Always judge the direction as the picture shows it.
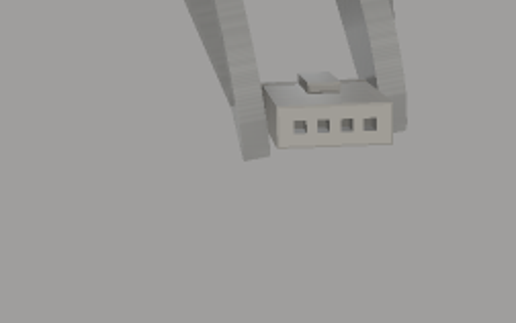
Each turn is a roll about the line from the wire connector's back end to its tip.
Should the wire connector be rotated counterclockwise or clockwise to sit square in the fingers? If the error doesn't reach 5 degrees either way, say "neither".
Counterclockwise

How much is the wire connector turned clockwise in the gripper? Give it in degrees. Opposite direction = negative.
+9
